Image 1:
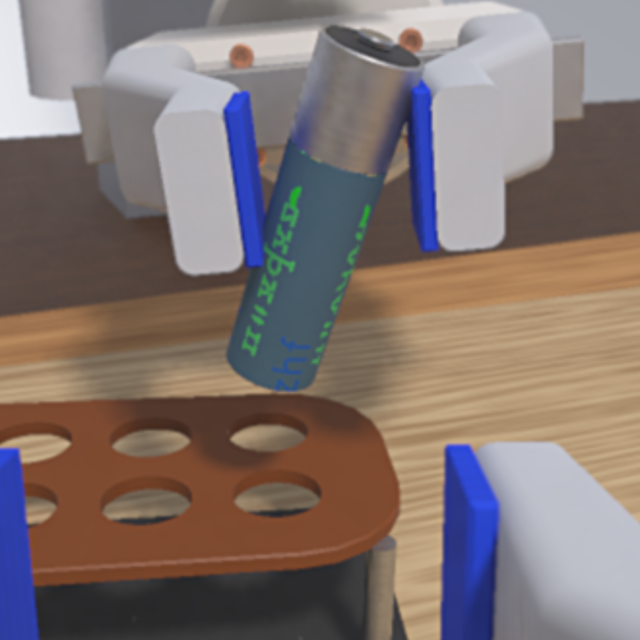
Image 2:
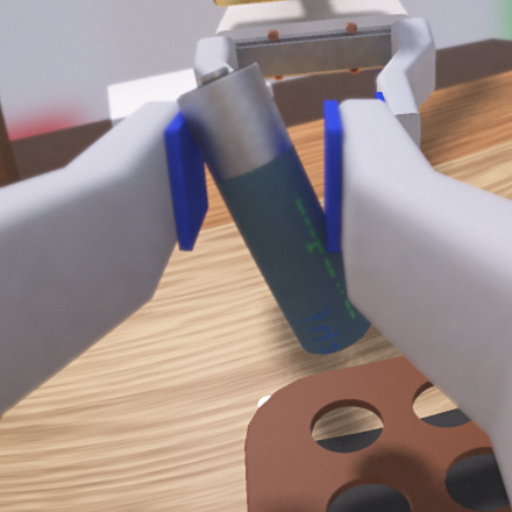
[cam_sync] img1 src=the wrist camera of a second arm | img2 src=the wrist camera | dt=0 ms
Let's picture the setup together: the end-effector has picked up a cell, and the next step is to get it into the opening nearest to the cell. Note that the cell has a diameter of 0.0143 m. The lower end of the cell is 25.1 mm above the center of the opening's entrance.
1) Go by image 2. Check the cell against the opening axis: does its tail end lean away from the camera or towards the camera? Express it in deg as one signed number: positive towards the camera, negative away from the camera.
-7
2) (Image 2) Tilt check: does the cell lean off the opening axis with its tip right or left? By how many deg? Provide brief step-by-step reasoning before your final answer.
Tip at (337, 330)
50 mm back along its center line: (215, 79)
If it were straight, that would be at (300, 59)
The difference has a component of 89.5 px left
At about 6.54 px/mm, that's 89.5 / 6.54 = 13.7 mm
Its tail end leans asin(13.7 / 50) = 16° that way, so its tip points right
So: right, 16°
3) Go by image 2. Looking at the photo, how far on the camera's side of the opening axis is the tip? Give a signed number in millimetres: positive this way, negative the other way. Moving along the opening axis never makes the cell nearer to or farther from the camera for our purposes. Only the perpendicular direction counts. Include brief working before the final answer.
Image 2: tip at (337, 330), opening at (346, 424)
Image 1: tip at (270, 366), opening at (277, 492)
Let g be the gap along the axis, d the offset away from image 2's camera, and s the offset to the right in image 2
s ≈ 0.9 mm
In image 2 it looks 18.0 mm out along the axis: 0.62 g + 0.79 d - 0.01 s = 18.0
In image 1 it looks 19.5 mm out along the axis: 0.84 g - 0.54 d = 19.5
Solving: g = 25.2 mm, d = 3.0 mm
So: -3.0
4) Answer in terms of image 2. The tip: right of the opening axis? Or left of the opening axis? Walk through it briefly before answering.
Tip at (337, 330), opening at (346, 424)
Gap along the axis ≈ 25.1 mm
Pushed straight in, it lands at (349, 413)
Its miss has a component of 4.3 px right
Scale that way ≈ 4.79 px/mm
Offset = 4.3 / 4.79 = 0.9 mm
So: right
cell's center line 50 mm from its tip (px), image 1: (373, 45)
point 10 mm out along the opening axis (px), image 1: (276, 441)
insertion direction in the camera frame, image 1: [-0.03, 0.88, 0.48]
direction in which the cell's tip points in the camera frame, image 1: [-0.31, 0.79, 0.53]
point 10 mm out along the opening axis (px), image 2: (342, 395)
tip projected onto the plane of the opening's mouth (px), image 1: (271, 502)
